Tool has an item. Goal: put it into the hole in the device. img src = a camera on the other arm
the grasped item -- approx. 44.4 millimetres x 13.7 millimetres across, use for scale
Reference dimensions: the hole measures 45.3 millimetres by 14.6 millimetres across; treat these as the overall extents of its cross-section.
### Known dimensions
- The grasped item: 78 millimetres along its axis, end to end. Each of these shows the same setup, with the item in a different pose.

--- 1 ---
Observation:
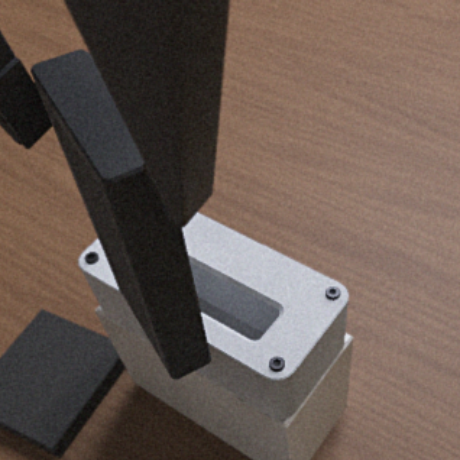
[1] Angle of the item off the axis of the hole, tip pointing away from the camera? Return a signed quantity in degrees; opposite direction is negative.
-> 1
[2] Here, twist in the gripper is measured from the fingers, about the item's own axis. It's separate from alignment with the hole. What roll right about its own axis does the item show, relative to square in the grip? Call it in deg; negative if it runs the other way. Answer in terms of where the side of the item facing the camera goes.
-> -24
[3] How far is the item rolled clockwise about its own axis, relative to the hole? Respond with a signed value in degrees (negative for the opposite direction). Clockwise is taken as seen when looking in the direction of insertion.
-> 24
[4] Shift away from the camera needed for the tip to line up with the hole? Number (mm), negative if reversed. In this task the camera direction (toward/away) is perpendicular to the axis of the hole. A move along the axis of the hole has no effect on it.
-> 5.3

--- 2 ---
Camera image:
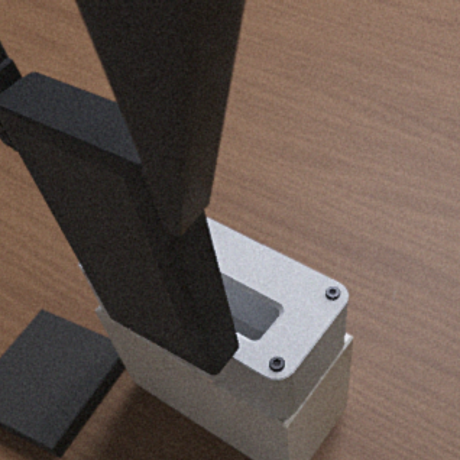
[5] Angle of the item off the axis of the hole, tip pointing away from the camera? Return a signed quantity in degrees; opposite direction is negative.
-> -2
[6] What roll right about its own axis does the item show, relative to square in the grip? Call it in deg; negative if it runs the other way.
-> 1
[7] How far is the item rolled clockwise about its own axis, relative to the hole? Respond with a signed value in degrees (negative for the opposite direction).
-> -1
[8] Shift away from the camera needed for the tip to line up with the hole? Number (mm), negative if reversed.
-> 11.0
